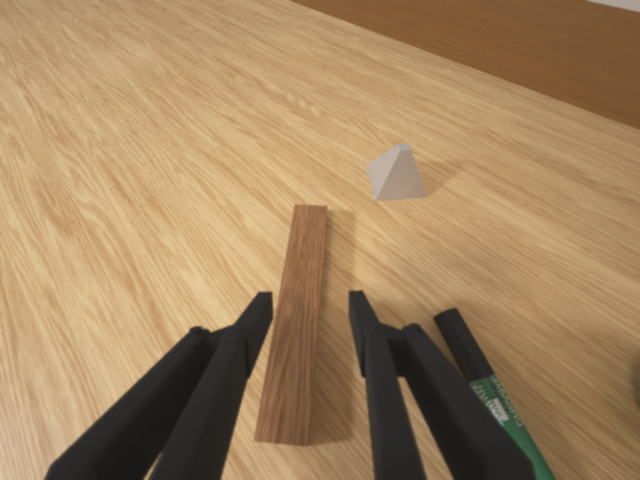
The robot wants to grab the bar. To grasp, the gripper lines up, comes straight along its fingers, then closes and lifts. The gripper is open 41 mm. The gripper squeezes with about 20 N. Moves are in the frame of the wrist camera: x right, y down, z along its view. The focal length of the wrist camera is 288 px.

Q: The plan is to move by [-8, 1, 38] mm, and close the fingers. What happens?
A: It's held firmly, and lifts cleanly.
